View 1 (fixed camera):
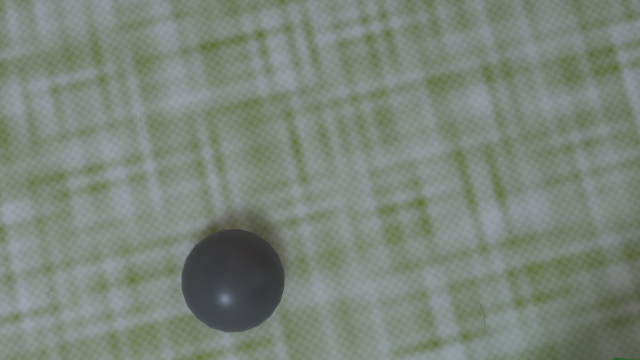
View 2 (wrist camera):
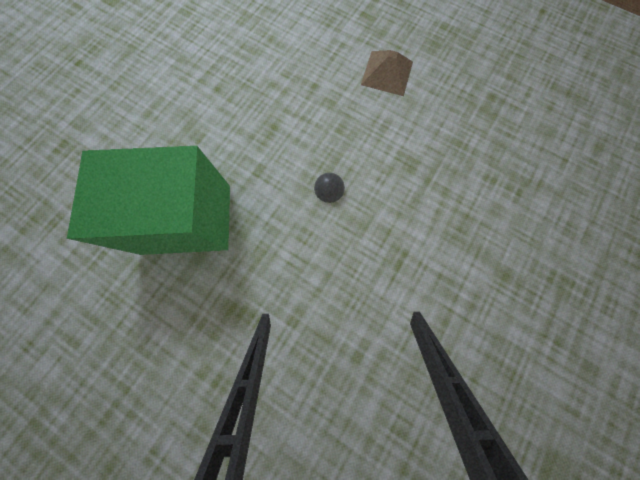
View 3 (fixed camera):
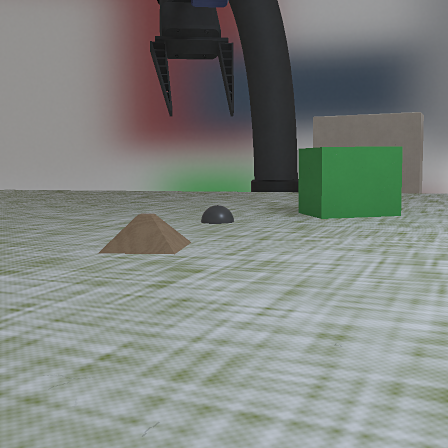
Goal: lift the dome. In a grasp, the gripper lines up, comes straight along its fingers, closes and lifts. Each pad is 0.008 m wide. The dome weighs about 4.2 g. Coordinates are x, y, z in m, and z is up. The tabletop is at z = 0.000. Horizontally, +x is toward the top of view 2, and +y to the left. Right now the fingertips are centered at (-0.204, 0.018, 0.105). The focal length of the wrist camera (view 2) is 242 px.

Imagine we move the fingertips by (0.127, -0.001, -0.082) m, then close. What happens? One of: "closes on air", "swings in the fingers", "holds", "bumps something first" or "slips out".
closes on air
